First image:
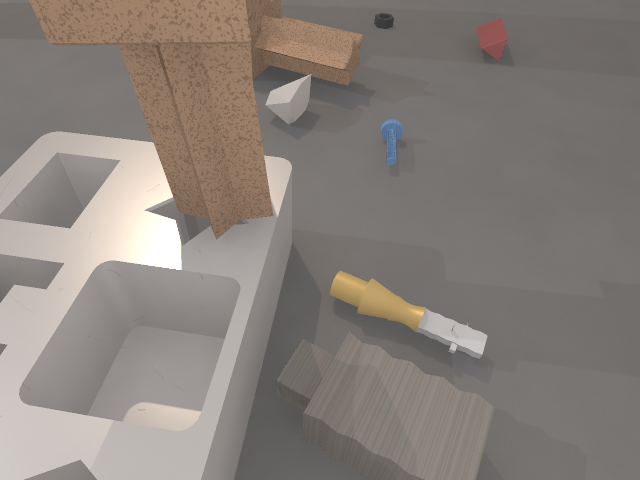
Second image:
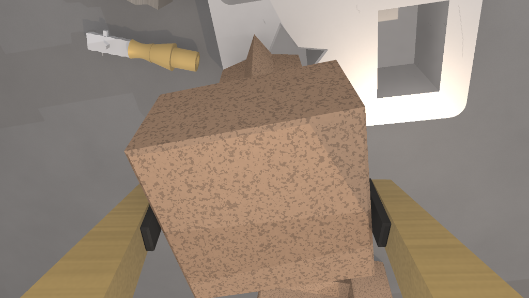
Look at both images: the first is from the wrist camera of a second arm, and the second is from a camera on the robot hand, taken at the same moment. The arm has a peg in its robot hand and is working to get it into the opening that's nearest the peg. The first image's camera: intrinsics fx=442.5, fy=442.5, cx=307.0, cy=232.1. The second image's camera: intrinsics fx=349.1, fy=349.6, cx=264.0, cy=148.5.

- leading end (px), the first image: (229, 205)
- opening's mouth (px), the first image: (201, 205)
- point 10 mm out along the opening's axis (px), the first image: (197, 186)
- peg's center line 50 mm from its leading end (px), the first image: (201, 88)
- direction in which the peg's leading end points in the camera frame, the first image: [0.06, 0.70, 0.72]
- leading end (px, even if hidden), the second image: (262, 73)
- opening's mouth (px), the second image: (285, 68)
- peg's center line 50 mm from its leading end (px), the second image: (263, 117)
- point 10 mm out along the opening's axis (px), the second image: (285, 76)
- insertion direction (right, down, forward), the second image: [0.07, -0.53, 0.85]
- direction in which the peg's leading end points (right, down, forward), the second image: [-0.01, -0.52, 0.86]
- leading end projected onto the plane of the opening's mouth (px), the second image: (262, 72)
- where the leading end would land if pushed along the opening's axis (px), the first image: (230, 208)
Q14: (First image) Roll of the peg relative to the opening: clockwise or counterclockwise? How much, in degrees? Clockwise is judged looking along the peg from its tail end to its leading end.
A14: counterclockwise, 3°
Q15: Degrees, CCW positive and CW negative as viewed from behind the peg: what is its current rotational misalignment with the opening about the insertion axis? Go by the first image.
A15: 3°
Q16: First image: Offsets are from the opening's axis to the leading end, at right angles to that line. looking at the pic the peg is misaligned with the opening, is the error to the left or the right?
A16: to the right
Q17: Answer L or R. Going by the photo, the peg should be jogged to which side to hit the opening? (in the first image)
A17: L
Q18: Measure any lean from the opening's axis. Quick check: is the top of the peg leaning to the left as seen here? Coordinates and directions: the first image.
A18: Yes.
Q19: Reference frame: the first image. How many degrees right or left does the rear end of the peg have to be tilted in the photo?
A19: 4° right.
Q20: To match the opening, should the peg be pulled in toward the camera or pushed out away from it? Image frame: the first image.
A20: Pushed out
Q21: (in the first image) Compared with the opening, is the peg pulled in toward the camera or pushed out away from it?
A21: Pulled in
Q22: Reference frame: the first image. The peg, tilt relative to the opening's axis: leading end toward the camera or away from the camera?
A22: toward
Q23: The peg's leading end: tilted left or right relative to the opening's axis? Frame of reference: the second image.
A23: left
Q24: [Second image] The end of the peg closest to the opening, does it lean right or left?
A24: It leans left.
